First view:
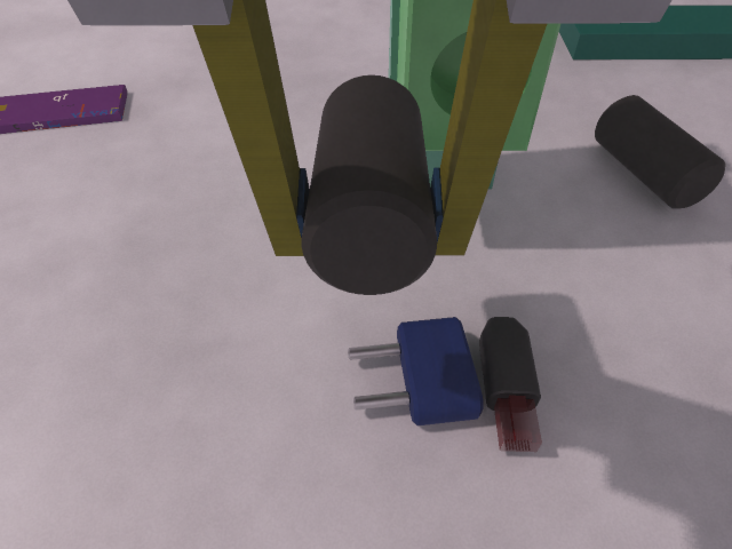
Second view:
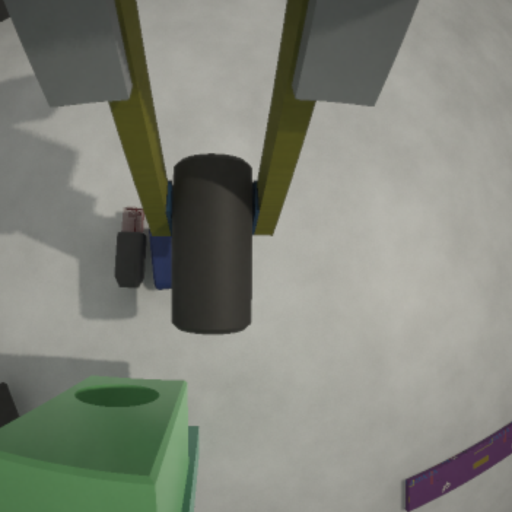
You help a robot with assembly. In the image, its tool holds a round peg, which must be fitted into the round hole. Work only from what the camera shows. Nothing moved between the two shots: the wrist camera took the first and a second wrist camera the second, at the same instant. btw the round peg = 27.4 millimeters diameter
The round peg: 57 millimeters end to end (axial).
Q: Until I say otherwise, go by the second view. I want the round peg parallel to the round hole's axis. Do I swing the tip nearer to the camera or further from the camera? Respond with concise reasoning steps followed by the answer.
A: If it were straight, the round peg would be seen about 85° from end-on
It's seen about 79° from end-on
Its back end leans 85 - 79 = 6° nearer to the camera, so its tip points further from the camera
Final answer: Nearer
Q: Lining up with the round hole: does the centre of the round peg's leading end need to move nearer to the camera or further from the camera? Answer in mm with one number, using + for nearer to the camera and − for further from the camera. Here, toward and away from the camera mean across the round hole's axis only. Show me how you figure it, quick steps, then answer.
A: The second view: tip at [211, 327], round hole at [117, 394]
The first view: tip at [371, 120], round hole at [480, 77]
Let g be the gap along the axis, d the offset away from the second view's camera, and s the offset to the right in the second view
s ≈ 33.4 mm
In the second view it looks 21.7 mm out along the axis: 0.96 g + 0.27 d - 0.04 s = 21.7
In the first view it looks 1.2 mm out along the axis: 0.51 g + 0.83 d - 0.2 s = 1.2
Solving: g = 25.8 mm, d = -6.3 mm
Final answer: -6.3
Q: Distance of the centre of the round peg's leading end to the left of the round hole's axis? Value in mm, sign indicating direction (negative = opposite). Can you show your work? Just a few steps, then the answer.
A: Tip at [211, 327], round hole at [117, 394]
Gap along the axis ≈ 25.6 mm
Pushed straight in, it lands at [211, 399]
Its miss has a component of 94.7 px to the right
Scale that way ≈ 2.84 px/mm
Offset = 94.7 / 2.84 = 33.3 mm
Final answer: -33.3
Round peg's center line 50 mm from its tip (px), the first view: [369, 233]
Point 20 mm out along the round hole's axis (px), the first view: [490, 113]
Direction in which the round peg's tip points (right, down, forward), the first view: [0.02, -0.68, 0.73]
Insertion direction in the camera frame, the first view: [0.00, -0.76, 0.65]
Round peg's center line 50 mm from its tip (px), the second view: [212, 181]
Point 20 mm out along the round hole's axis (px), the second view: [115, 340]
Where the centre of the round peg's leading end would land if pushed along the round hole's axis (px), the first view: [371, 73]
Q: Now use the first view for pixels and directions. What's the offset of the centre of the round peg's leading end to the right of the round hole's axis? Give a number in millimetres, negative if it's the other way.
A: -33.0
